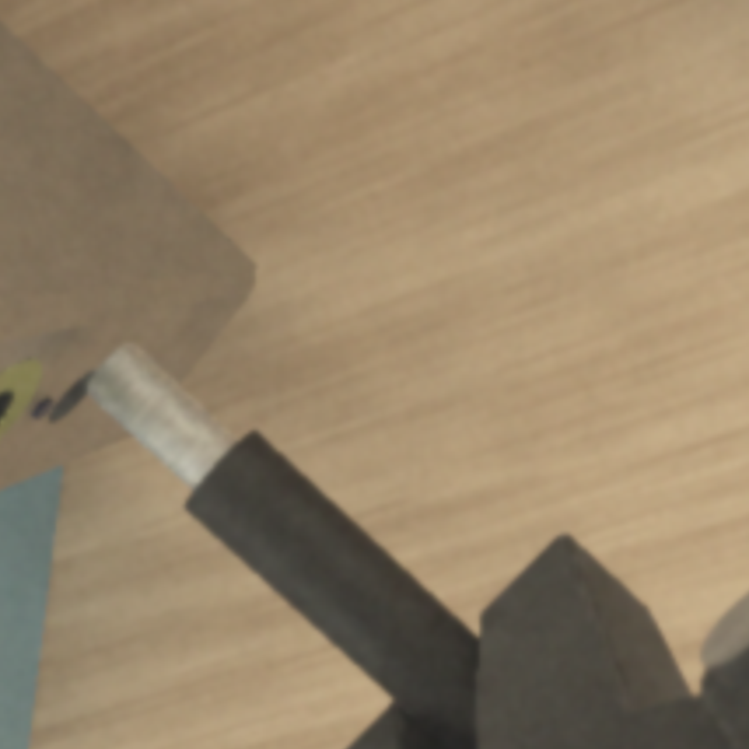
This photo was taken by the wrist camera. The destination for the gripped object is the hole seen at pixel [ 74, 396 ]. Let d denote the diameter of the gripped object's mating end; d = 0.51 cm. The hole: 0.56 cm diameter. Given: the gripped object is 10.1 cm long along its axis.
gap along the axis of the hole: 2.1 mm
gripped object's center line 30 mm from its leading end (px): (410,643)
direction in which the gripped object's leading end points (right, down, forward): [-0.73, -0.67, -0.13]
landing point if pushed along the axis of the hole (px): (88,347)
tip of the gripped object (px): (109,367)
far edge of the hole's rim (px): (81,401)
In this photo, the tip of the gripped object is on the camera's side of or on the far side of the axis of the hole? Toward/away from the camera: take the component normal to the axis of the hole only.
camera's side
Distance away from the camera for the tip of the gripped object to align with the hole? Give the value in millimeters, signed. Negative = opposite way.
+6.6
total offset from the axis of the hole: 7.4 mm
